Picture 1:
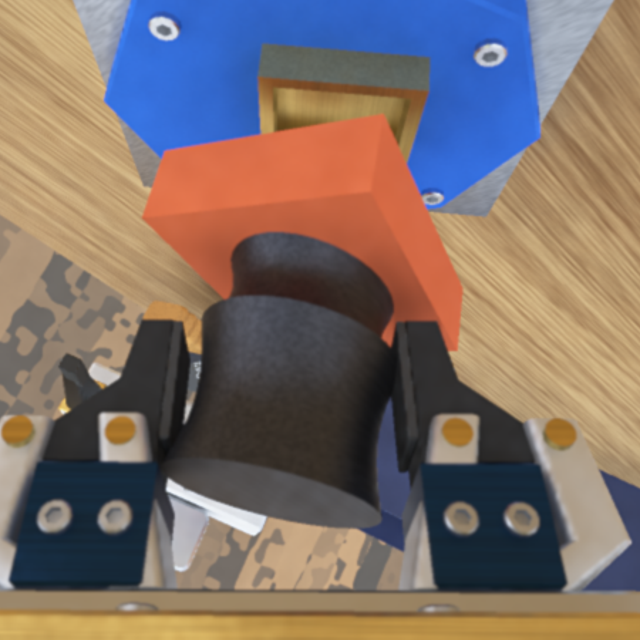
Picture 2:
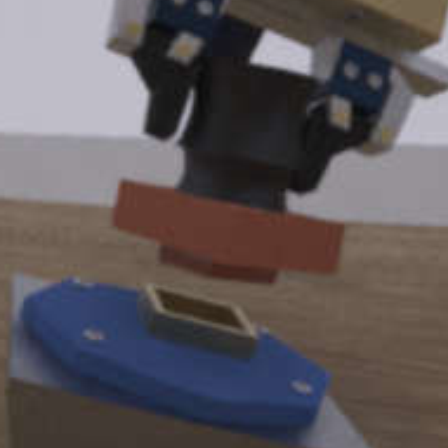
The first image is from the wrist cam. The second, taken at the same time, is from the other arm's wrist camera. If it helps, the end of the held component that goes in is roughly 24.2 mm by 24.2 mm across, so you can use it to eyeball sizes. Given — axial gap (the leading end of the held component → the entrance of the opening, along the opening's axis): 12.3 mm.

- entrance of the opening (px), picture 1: [337, 133]
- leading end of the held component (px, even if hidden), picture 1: [331, 198]
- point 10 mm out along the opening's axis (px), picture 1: [333, 177]
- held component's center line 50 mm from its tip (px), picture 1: [282, 446]
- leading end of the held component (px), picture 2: [215, 273]
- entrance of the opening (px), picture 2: [199, 309]
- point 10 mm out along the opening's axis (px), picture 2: [210, 276]
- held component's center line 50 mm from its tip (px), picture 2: [249, 99]
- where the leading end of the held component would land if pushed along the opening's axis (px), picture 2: [202, 313]
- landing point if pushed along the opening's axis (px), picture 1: [336, 144]

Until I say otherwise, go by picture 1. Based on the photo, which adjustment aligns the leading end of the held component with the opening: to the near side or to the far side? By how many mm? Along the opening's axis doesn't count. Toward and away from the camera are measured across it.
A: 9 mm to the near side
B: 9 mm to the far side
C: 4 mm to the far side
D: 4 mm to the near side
D

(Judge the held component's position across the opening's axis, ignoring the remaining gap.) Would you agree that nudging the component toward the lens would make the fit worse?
No

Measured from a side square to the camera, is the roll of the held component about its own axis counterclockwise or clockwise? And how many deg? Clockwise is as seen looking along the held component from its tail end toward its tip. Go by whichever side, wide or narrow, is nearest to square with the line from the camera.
counterclockwise, 28°

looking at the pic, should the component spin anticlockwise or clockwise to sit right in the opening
clockwise

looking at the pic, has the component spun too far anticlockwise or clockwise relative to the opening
anticlockwise

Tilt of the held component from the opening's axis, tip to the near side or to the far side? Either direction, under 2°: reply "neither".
far side

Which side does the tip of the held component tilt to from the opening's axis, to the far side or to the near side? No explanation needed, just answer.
far side

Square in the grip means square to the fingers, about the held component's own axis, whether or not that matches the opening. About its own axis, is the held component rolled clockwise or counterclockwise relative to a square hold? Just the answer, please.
counterclockwise

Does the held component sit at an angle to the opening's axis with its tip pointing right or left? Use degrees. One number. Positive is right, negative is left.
5

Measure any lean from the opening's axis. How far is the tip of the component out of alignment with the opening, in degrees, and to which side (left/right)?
5 degrees, right
